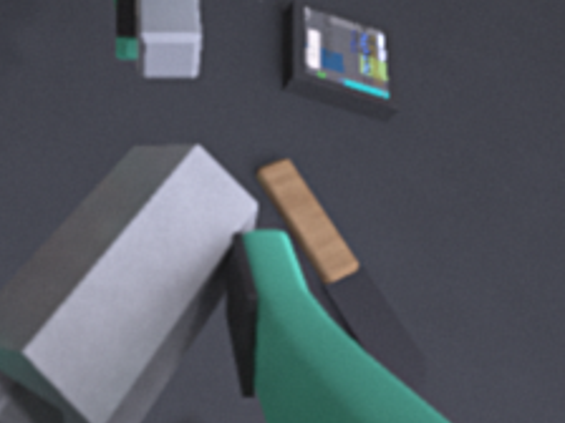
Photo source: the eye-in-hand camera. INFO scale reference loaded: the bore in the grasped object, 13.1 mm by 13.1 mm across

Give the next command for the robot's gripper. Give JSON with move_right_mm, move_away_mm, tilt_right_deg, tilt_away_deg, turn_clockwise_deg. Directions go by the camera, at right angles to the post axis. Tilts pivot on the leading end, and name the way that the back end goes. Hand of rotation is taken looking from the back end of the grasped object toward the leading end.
{"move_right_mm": -2.4, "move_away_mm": 0.4, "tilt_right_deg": 31, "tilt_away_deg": 12, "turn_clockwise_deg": 0}
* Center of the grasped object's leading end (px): [191, 201]
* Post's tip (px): [169, 60]
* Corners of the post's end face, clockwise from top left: [144, 41], [196, 41], [193, 78], [143, 77]
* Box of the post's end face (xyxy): [143, 41, 196, 78]
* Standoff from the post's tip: 36.1 mm
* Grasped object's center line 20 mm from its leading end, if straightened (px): [198, 305]
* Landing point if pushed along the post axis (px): [180, 58]
